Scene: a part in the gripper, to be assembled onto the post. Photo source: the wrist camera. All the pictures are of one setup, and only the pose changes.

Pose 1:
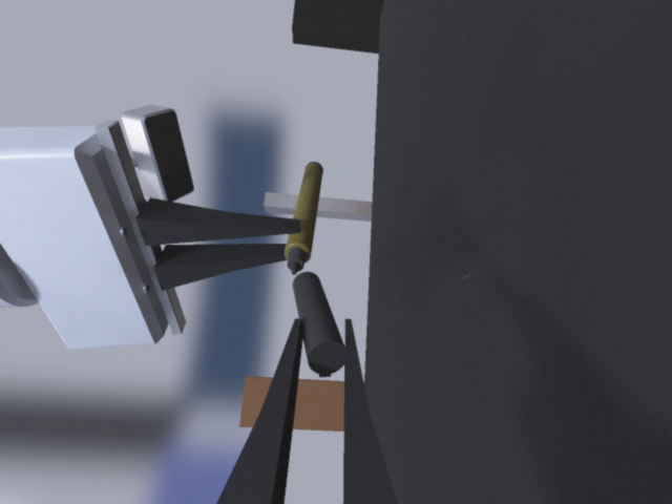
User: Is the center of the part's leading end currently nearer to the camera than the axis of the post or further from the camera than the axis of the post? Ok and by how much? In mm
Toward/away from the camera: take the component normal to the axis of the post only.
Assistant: Further, 2 mm

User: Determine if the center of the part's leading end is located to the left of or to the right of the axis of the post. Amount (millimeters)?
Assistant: Right, 7 mm

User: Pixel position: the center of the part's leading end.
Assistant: (306,284)

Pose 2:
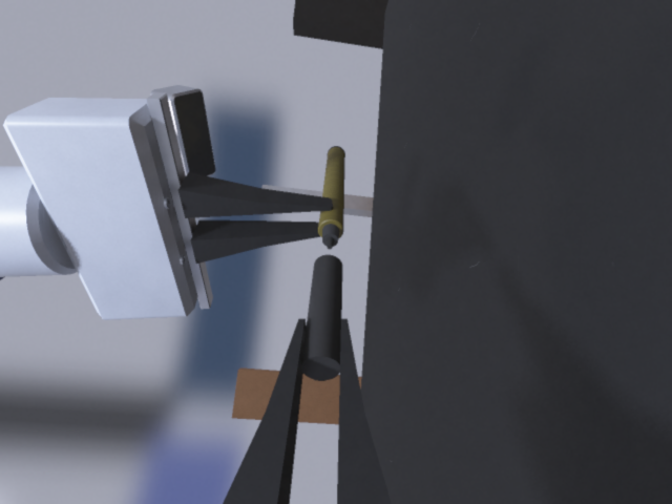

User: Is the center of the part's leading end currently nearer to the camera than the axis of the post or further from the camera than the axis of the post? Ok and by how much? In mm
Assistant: 0 mm

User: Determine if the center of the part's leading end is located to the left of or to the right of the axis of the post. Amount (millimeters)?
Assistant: 0 mm

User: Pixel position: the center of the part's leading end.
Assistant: (328,265)

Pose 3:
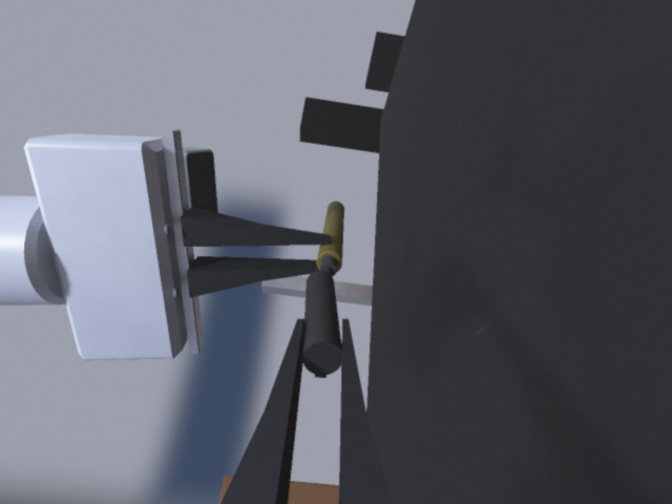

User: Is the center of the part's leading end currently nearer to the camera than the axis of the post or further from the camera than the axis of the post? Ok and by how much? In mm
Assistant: Further, 2 mm

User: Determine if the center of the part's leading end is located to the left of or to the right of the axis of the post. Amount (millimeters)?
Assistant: Left, 3 mm

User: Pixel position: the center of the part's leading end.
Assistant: (320,283)

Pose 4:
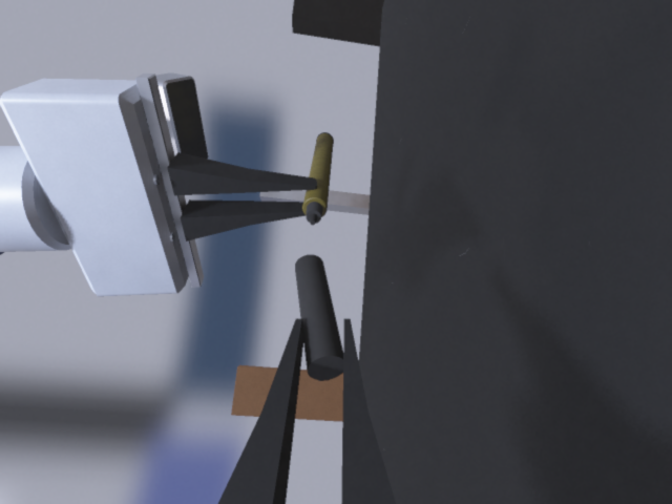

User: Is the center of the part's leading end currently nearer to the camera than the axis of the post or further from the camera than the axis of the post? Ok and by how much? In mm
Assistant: Further, 5 mm

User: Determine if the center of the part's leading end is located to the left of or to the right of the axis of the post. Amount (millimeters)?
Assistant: Right, 1 mm

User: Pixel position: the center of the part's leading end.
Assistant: (309,265)
